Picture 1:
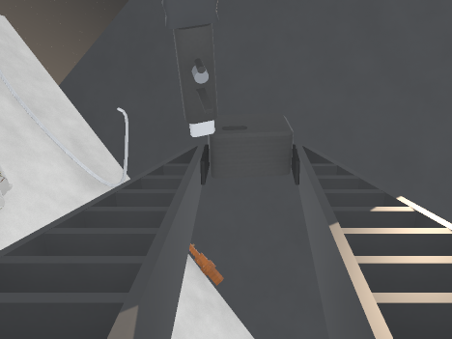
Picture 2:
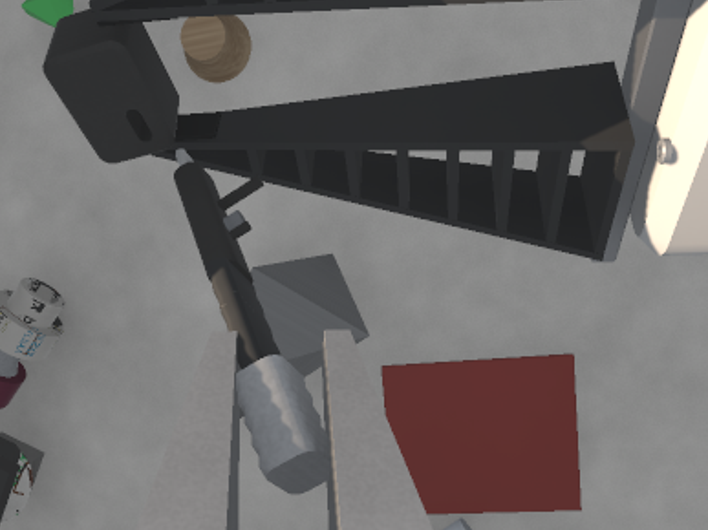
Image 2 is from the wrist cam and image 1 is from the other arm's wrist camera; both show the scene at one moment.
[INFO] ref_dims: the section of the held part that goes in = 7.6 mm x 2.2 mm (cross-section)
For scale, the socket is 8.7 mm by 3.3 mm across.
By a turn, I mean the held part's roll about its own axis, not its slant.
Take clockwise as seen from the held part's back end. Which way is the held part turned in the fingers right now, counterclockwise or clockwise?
Counterclockwise
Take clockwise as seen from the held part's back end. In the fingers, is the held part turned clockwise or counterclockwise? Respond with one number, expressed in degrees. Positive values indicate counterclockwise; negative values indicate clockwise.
+27
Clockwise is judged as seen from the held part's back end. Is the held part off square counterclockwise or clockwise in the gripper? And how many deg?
Counterclockwise, 27°
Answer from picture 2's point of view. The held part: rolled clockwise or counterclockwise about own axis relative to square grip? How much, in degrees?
Counterclockwise, 27°
